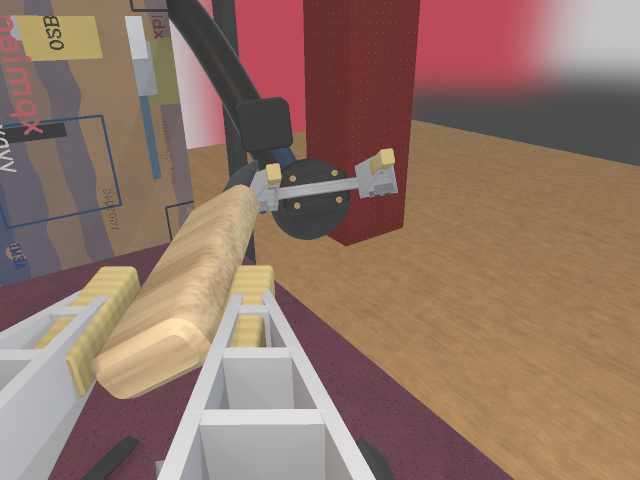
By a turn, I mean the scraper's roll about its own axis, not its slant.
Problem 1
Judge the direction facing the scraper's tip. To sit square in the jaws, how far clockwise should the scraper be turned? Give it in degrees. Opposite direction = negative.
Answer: -29.8
